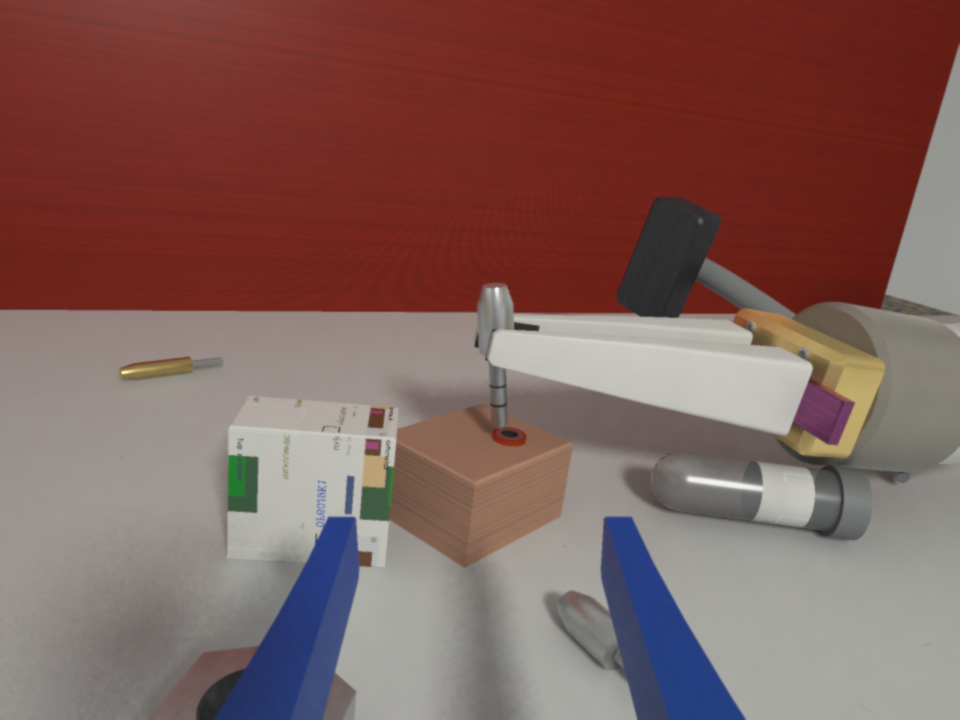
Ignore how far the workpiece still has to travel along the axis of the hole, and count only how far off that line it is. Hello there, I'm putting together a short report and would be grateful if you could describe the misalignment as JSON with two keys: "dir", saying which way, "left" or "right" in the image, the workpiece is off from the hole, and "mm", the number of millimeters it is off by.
{"dir": "left", "mm": 4.2}
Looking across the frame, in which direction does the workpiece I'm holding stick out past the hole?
To the left.
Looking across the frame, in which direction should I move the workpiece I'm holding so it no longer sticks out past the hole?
To the right.
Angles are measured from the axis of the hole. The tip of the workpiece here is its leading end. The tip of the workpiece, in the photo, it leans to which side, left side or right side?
right
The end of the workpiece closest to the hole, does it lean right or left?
It leans right.
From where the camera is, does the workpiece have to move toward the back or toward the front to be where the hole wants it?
back
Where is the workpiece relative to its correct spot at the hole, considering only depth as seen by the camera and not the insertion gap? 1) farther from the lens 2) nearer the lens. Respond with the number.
2
